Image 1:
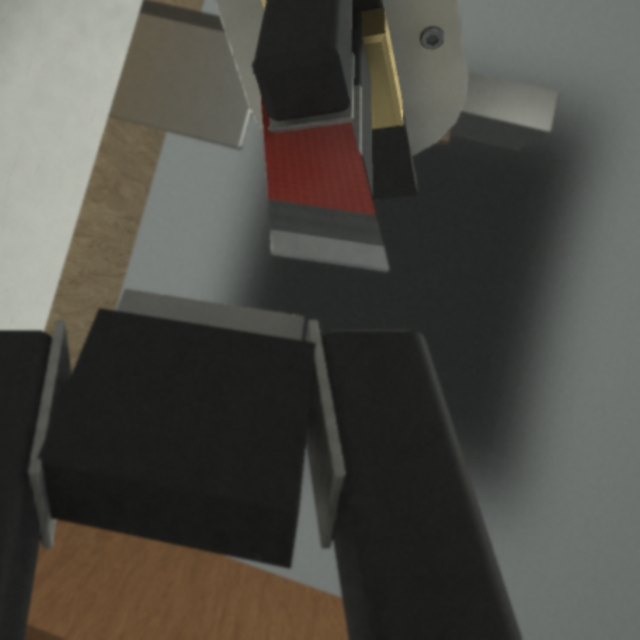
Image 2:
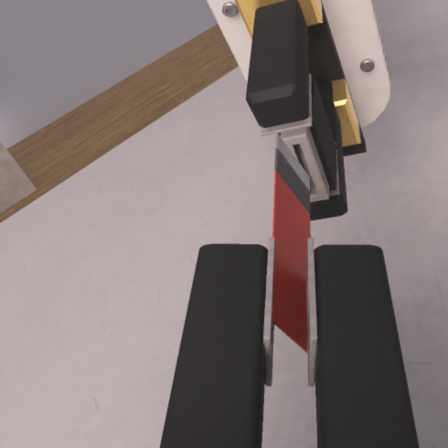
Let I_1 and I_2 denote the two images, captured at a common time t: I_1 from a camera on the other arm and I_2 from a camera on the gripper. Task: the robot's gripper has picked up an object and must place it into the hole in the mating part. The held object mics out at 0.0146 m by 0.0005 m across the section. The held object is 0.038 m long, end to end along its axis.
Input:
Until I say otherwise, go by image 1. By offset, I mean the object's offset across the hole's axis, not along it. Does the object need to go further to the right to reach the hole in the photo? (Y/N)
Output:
N
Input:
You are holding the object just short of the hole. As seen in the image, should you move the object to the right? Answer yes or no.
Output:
No
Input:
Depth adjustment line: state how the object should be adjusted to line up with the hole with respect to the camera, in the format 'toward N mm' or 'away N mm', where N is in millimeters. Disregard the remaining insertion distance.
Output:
away 2 mm
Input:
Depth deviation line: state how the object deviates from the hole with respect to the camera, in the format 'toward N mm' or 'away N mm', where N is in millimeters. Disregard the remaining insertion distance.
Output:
toward 2 mm
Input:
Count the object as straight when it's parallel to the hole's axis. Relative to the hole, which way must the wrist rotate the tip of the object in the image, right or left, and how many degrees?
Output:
Left, 9.9 degrees
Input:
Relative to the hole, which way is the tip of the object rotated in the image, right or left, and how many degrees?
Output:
Right, 9.9 degrees
